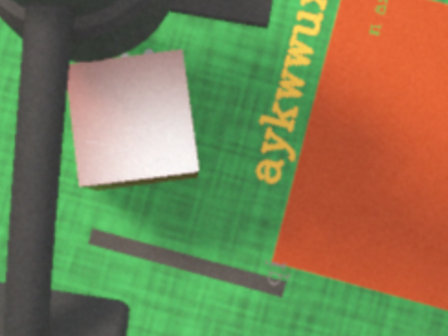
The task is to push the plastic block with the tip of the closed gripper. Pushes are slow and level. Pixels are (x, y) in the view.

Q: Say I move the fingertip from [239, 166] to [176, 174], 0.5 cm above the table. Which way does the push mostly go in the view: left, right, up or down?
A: left

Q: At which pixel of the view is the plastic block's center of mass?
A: [136, 125]

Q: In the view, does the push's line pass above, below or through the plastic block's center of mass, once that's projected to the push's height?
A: Below it

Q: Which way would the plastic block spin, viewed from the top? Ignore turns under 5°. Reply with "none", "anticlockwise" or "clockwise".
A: clockwise
